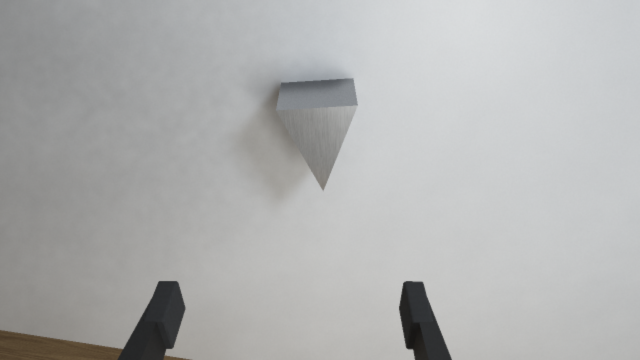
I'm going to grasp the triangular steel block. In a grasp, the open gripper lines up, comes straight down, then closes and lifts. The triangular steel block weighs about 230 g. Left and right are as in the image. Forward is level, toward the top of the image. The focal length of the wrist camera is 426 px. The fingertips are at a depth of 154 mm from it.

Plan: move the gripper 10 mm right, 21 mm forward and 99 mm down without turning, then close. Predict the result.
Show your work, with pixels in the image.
Open fingertips: (244, 117) and (395, 117)
Their height above the table: 12 mm
Way in: clear.
The fingers overlap it by 20 mm from their tips.
Width at the pads: 31 mm
Once gripped, the pads press on it about 20° from head-on.
Weight: about 230 g
Center of mass: (319, 122), 1 mm horizontally from the middle of where it's gripped
The pads can hold that.
Answer: It's held firmly, and lifts cleanly.
